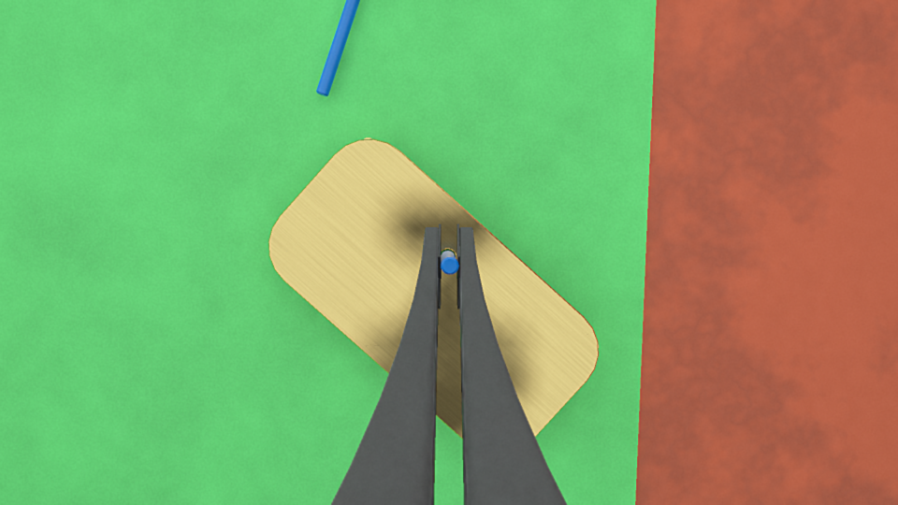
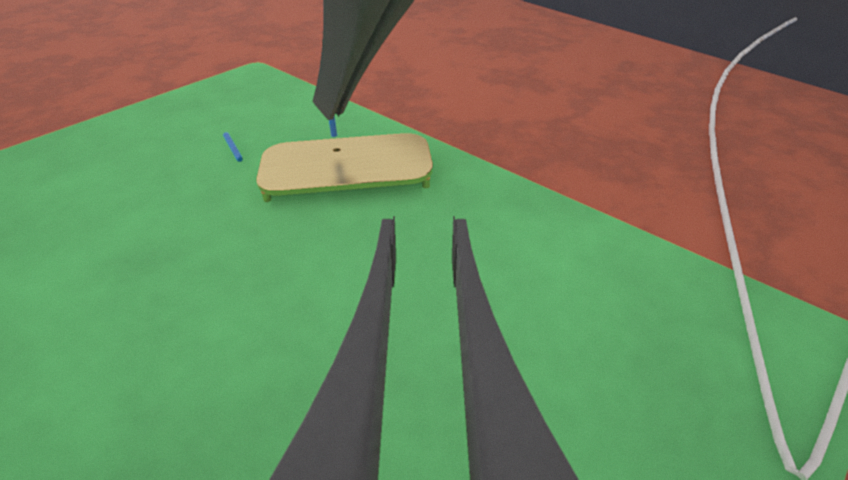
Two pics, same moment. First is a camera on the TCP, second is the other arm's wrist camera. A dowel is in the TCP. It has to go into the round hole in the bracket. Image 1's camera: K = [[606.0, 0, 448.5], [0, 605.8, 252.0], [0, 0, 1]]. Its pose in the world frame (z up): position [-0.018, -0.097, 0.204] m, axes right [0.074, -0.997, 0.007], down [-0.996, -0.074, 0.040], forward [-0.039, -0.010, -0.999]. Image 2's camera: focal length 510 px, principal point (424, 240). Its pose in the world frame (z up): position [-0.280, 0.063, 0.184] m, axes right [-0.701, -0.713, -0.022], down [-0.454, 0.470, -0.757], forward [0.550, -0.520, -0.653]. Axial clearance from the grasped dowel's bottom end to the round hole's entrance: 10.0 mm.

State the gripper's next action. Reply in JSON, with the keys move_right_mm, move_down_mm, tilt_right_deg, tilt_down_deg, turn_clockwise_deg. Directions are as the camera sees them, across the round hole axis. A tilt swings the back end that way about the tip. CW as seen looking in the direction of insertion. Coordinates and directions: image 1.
{"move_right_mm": 0.0, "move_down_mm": 0.4, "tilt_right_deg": 0, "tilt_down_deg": 0, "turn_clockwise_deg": 0}
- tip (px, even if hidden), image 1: (447, 257)
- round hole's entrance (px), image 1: (447, 257)
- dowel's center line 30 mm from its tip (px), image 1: (449, 263)
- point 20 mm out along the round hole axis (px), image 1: (447, 260)
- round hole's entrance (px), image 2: (336, 149)
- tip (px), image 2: (334, 136)
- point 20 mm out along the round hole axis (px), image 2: (332, 122)
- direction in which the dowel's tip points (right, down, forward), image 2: [0.02, 0.76, 0.65]
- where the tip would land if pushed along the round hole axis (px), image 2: (336, 149)
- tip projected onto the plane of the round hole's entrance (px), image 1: (447, 256)

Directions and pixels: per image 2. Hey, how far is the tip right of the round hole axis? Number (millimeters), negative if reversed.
-0.2
